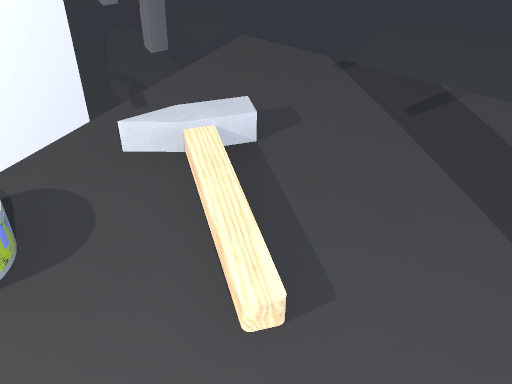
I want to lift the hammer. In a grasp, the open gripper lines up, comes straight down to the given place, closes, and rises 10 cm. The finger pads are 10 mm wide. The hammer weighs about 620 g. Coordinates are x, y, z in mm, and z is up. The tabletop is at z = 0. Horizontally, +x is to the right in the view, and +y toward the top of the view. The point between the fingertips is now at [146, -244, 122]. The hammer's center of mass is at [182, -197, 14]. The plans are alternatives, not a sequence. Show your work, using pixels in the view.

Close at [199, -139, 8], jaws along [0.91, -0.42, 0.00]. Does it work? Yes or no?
Open fingertips: [189, 95] and [265, 113]
Their height above the table: 8 mm
Way in: clear.
Between the pads: nothing. They close 6 mm to the side of it.
Answer: No

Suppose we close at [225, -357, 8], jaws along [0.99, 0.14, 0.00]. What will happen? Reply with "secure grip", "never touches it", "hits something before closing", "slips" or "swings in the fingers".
Open fingertips: [188, 291] and [319, 277]
Their height above the table: 8 mm
Way in: clear.
The fingers overlap it by 14 mm from their tips.
Width at the pads: 26 mm
Once gripped, the pads press on it about 10° from head-on.
Weight: about 620 g
Center of mass: [203, 132], 165 mm horizontally from the middle of where it's gripped
That's more twist than the pads can resist.
Answer: swings in the fingers

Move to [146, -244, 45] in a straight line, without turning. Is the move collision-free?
Path of the gripper's tip: [130, 22] to [145, 129]
Height above the table: 122 mm to 45 mm
Nothing is in the way.
Answer: Yes
